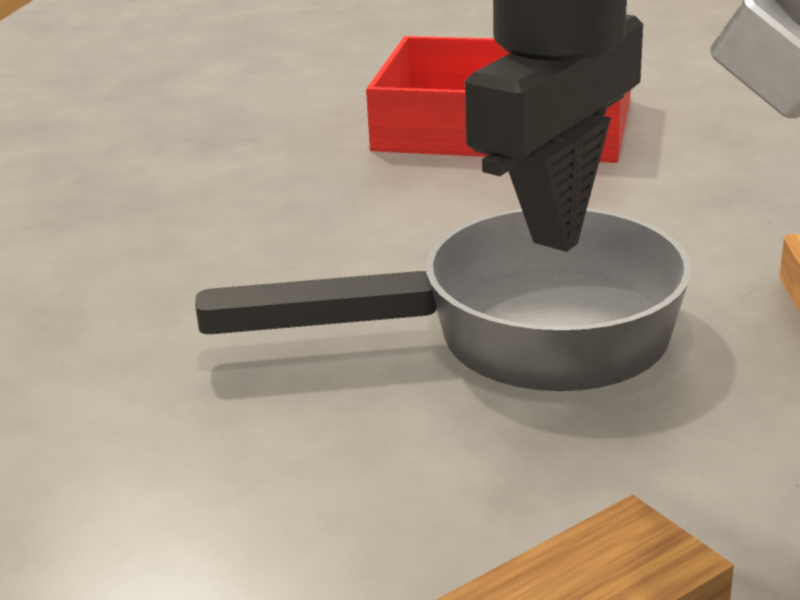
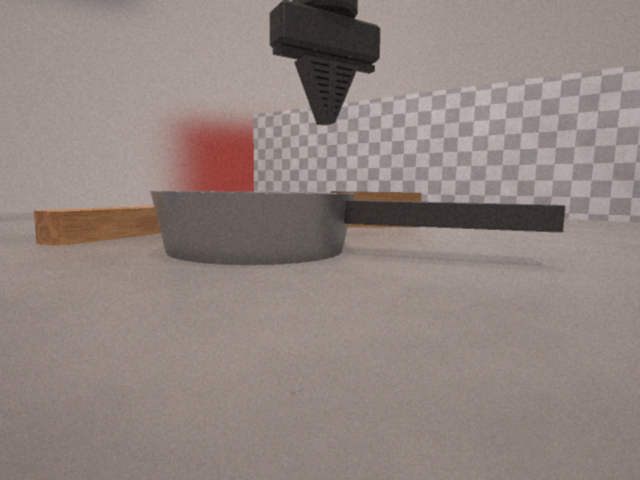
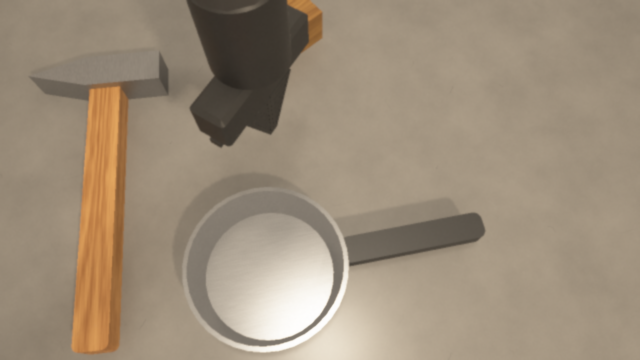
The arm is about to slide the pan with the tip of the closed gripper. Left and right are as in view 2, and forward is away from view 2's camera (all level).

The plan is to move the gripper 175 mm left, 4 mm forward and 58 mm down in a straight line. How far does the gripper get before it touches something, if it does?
All the way
